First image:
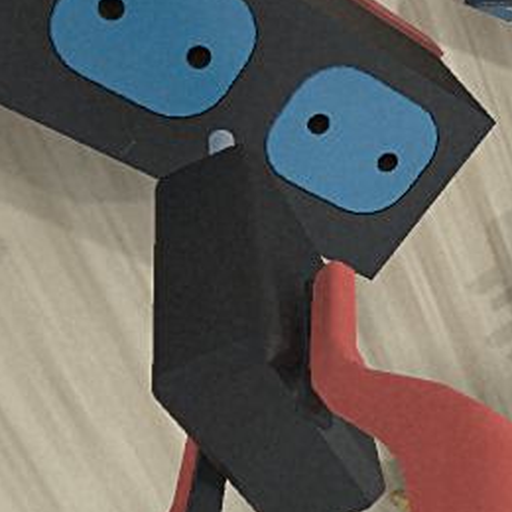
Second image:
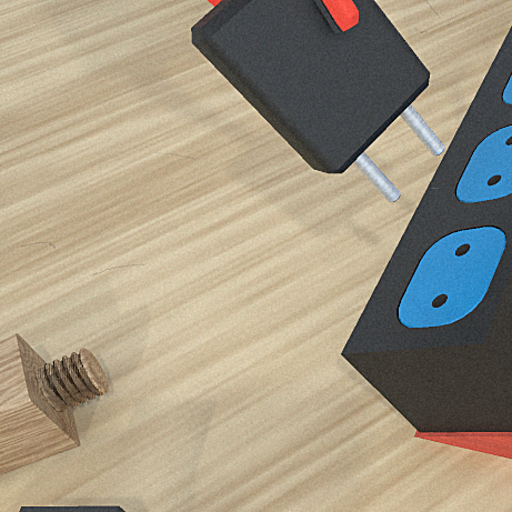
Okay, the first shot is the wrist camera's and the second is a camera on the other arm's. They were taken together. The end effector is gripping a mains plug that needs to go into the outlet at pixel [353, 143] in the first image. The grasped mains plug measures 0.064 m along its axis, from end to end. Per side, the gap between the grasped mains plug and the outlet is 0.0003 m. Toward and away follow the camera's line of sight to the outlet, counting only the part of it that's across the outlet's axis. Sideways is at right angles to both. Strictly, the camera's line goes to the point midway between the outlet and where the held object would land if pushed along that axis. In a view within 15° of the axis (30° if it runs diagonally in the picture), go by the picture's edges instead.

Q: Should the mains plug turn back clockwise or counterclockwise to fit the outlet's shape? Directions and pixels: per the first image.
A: counterclockwise
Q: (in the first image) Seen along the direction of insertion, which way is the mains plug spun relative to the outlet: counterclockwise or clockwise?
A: It's spun clockwise.
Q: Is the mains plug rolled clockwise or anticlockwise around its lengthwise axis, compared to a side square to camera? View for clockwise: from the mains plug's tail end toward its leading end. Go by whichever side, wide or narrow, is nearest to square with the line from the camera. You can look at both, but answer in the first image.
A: Anticlockwise
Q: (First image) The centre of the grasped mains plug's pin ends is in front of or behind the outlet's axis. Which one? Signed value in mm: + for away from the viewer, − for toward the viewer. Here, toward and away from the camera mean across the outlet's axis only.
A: -13.7
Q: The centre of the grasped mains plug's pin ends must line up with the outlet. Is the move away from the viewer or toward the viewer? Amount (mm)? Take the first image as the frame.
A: Away, 13.7 mm
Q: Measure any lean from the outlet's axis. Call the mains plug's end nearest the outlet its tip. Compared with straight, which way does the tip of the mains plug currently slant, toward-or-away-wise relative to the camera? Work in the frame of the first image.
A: Toward the camera
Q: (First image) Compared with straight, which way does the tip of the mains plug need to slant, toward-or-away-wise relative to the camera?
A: Away from the camera
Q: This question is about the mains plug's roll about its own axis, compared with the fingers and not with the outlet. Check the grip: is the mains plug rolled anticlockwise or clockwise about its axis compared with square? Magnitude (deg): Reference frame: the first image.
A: Clockwise, 29 degrees
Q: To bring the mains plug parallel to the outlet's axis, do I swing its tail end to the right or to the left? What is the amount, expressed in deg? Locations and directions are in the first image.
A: Right, 6 degrees
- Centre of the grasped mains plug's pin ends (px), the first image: [244, 175]
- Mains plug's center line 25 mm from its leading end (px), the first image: [255, 261]
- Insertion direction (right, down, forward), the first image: [-0.25, -0.46, 0.85]
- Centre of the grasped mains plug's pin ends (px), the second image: [418, 175]
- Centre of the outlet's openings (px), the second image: [451, 274]
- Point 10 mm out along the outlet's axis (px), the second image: [432, 250]
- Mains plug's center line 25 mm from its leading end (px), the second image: [359, 107]
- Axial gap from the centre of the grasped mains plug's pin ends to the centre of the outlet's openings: 17.7 mm
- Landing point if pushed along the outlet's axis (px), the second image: [449, 218]
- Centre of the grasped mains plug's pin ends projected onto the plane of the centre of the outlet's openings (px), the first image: [231, 133]
